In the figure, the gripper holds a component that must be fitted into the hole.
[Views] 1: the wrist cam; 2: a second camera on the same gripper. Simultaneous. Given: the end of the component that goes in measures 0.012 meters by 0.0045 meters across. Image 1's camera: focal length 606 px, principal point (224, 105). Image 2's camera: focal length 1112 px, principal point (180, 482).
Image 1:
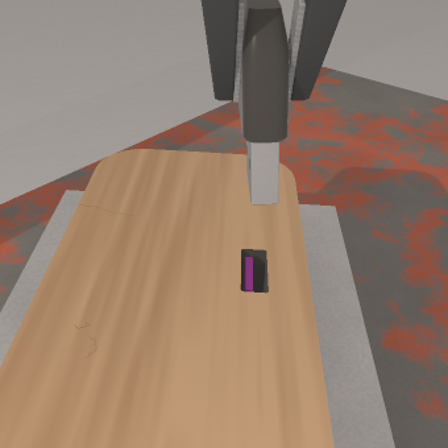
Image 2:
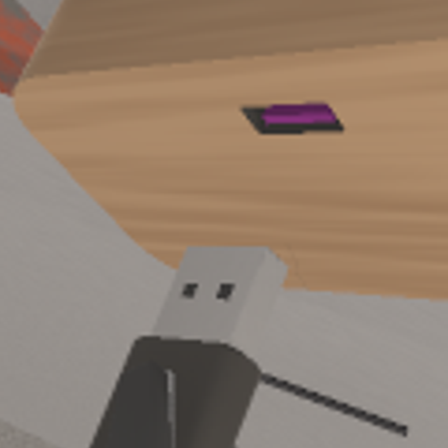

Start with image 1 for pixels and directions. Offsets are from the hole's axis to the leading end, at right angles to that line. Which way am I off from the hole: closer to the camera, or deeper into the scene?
Closer to the camera.
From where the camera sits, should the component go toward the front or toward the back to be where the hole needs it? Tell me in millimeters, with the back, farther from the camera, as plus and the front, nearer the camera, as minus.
+1.3 mm
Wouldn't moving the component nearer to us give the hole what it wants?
No
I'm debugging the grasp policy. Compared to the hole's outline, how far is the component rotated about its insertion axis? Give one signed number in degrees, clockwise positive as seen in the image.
-4°
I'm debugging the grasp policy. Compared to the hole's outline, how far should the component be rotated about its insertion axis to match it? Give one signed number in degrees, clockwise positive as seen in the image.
4°
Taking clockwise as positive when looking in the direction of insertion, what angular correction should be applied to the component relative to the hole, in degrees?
4°
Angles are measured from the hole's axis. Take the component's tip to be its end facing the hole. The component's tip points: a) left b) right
b
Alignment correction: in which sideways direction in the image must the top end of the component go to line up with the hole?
Right
